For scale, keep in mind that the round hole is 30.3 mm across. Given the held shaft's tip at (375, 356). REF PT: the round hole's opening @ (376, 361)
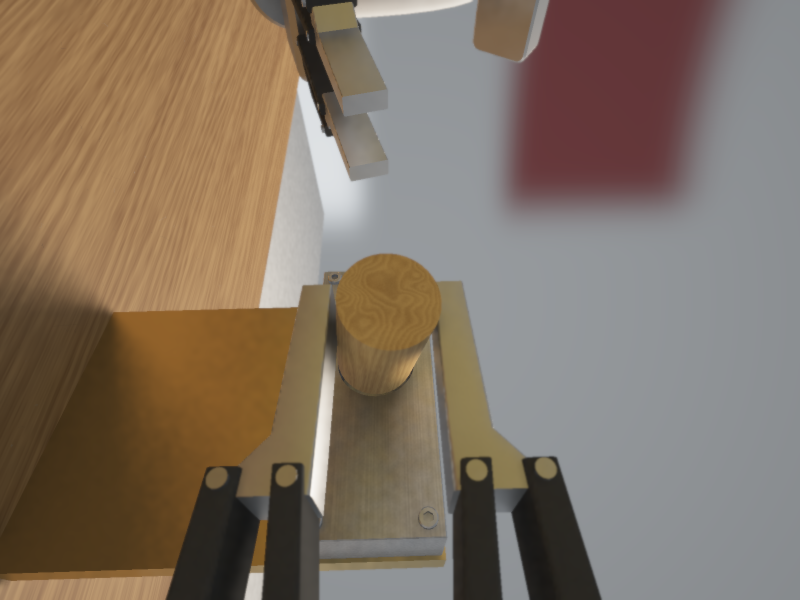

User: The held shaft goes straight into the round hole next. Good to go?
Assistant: No. Swing the held shaft's rear end 5.8 deg to the left and 16.4 deg further from the camera, pivoting on its tip. Then slide it straight in.

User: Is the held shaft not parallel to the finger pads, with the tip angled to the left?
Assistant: Yes
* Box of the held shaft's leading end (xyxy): [337, 320, 412, 393]
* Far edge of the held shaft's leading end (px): (373, 320)
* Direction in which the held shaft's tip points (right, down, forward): [-0.12, 0.41, 0.90]
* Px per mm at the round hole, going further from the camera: 2.2
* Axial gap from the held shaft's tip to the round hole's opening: 4.6 mm
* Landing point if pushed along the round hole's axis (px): (376, 362)
